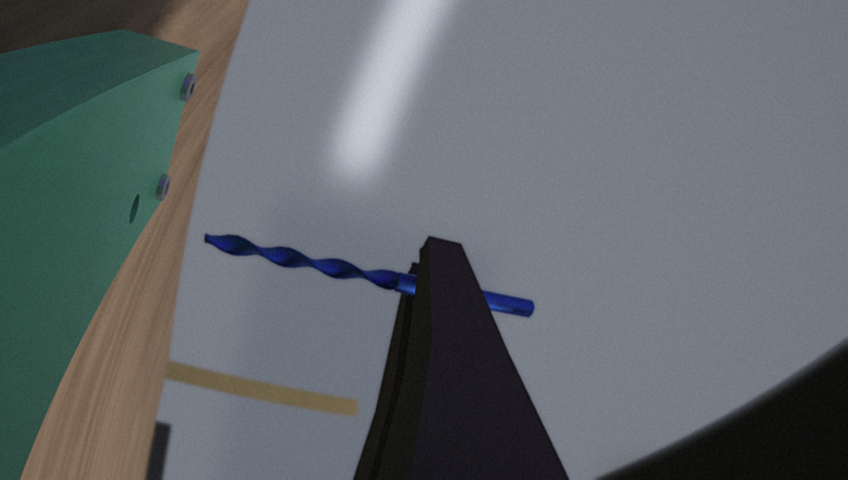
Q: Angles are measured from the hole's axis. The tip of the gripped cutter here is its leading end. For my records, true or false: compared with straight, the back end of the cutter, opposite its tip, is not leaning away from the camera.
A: True

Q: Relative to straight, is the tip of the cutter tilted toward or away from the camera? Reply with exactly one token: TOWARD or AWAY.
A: AWAY

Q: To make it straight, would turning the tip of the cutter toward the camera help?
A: Yes

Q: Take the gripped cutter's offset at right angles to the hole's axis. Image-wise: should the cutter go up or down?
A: Up

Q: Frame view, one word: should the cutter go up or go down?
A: up

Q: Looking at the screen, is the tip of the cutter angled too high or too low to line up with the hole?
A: Too low

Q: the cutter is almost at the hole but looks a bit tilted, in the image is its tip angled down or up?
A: its tip is angled down.

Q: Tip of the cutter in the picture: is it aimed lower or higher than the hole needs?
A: lower
